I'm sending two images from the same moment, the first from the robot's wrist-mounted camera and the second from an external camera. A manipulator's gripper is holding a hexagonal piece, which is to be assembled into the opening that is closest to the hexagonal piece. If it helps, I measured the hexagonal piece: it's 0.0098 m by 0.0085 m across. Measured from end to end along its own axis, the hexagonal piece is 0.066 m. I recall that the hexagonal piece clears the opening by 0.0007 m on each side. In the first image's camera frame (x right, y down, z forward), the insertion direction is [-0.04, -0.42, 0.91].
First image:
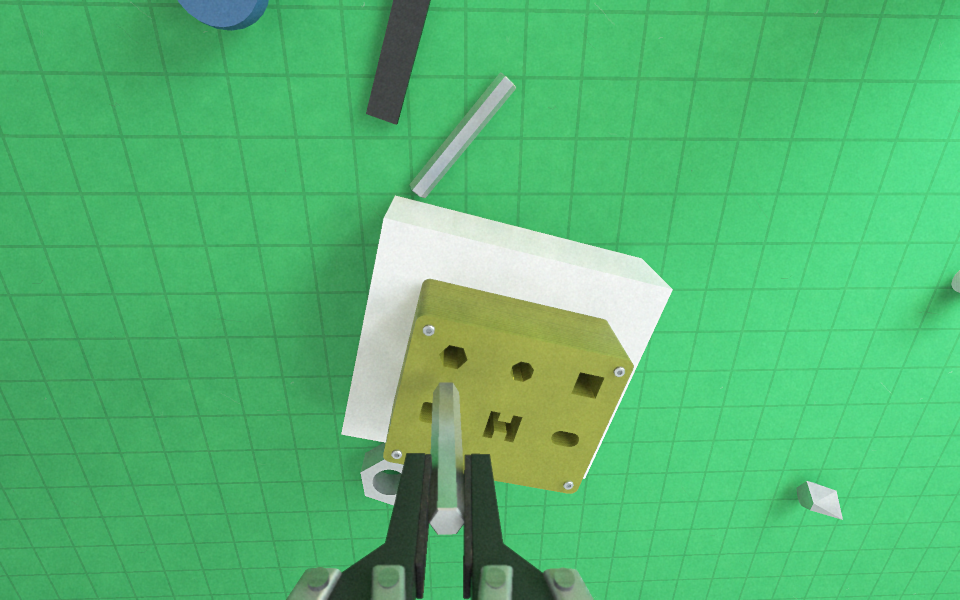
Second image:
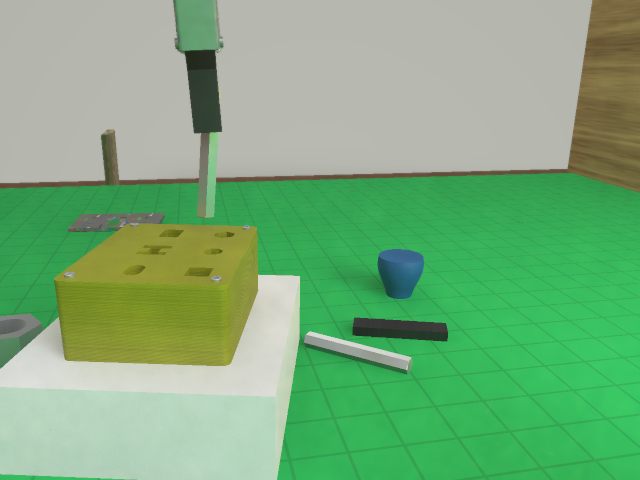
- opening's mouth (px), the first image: (453, 357)
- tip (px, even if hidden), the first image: (446, 391)
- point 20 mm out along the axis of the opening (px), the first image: (452, 386)
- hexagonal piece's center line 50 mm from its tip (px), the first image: (446, 481)
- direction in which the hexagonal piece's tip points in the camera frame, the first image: [-0.07, -0.33, 0.94]
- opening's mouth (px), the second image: (224, 234)
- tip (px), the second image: (205, 216)
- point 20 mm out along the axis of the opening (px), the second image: (223, 197)
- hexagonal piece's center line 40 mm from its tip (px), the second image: (209, 138)
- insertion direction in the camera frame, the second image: [-0.02, 0.95, 0.30]
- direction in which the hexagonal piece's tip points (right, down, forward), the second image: [-0.11, 0.95, 0.31]
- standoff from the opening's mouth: 0.010 m
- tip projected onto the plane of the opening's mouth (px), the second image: (206, 234)
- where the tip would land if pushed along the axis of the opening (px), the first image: (446, 377)
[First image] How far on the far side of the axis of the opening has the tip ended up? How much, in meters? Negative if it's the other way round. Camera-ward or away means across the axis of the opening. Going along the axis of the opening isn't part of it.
0.009
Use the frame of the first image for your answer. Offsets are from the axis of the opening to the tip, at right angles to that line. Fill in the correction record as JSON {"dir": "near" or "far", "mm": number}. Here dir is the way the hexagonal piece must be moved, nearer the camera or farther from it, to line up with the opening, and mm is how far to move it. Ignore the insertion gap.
{"dir": "near", "mm": 9}
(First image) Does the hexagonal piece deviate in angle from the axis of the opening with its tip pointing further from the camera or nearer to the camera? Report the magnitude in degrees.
further, 5°
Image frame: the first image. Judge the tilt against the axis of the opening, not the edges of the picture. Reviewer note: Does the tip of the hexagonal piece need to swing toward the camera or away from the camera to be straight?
The tip needs to swing 5° toward the camera.
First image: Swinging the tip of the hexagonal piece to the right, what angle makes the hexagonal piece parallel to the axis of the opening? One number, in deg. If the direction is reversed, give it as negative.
1
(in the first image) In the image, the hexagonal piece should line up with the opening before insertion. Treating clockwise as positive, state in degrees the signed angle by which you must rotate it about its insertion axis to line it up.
+13°
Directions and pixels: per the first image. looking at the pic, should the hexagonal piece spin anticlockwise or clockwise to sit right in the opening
clockwise
